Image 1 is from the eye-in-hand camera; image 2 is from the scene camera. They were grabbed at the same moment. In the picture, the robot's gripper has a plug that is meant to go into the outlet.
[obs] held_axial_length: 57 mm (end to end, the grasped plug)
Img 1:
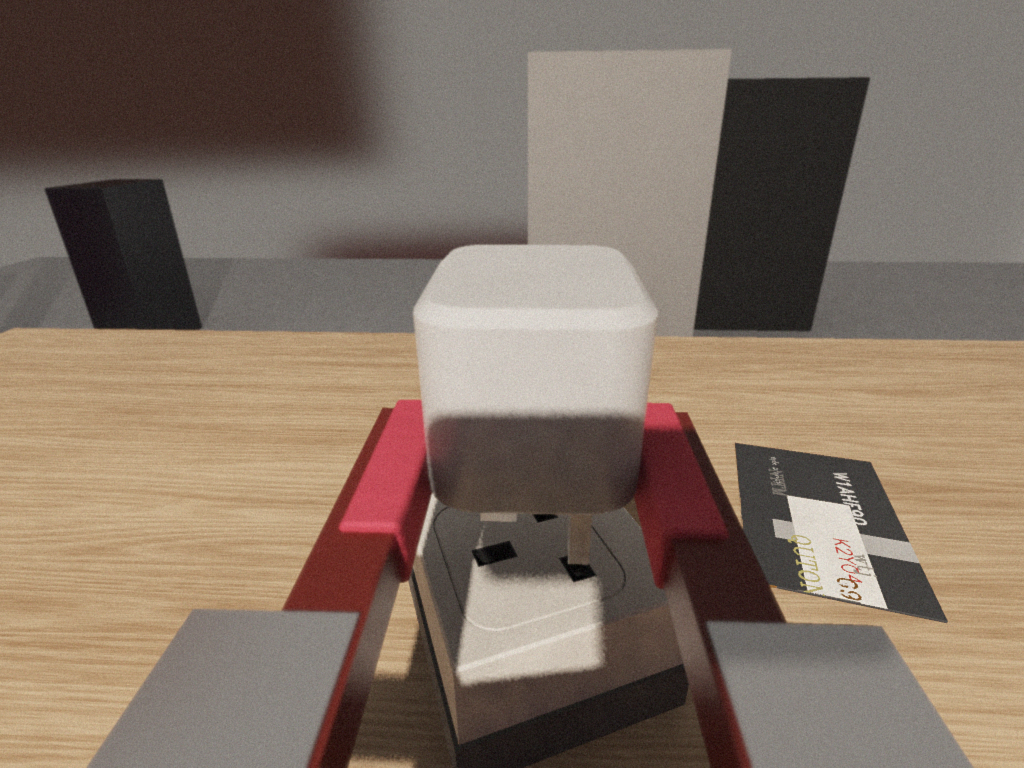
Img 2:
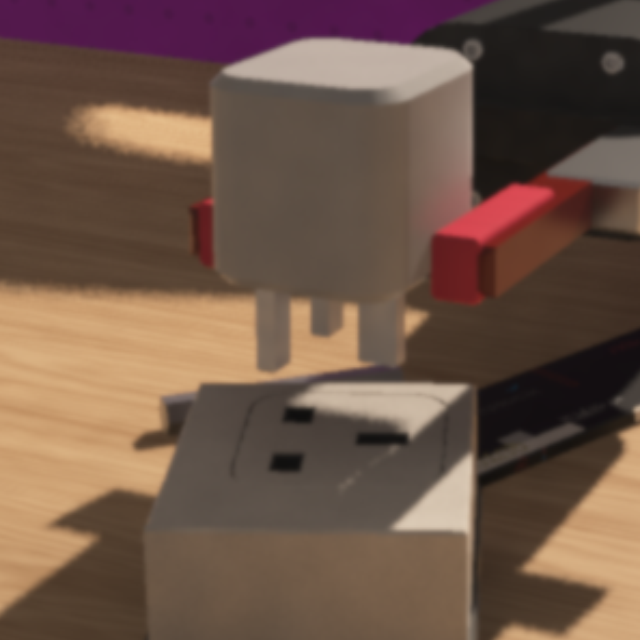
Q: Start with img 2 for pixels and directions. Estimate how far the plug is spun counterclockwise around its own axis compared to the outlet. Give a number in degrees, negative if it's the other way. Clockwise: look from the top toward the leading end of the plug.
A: -22
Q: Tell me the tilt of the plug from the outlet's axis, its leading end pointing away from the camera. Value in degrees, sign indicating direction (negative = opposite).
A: -2
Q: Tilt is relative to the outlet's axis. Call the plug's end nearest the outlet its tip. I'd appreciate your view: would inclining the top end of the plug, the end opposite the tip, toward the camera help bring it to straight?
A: Yes
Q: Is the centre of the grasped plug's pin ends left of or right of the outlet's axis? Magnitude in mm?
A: Right, 0.8 mm
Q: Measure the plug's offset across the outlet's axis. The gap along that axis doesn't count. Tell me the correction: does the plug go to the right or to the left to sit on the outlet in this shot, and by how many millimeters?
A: To the left, 0.8 millimeters
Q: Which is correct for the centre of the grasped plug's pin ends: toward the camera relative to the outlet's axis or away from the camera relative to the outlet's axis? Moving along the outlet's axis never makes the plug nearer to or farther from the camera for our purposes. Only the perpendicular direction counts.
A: Away
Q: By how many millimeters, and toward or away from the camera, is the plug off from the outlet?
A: 6.5 mm away from the camera.
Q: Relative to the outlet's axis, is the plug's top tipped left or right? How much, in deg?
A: Right, 1 degree
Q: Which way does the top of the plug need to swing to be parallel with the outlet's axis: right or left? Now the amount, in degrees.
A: Left, 1 degree
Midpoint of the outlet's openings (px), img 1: x=523, y=546
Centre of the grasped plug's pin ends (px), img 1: x=532, y=517
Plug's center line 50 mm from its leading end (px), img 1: x=534, y=307
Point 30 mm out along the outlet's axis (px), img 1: x=522, y=442
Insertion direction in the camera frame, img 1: [0.01, 0.90, 0.43]
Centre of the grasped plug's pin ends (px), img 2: x=345, y=356
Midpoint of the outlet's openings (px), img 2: x=343, y=438
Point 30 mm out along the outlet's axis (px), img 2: x=340, y=288
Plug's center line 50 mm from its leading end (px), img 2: x=344, y=99
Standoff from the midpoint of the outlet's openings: 13.9 mm
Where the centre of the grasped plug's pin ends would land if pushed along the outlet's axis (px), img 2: x=347, y=424
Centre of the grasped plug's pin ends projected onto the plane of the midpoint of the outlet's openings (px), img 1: x=532, y=564
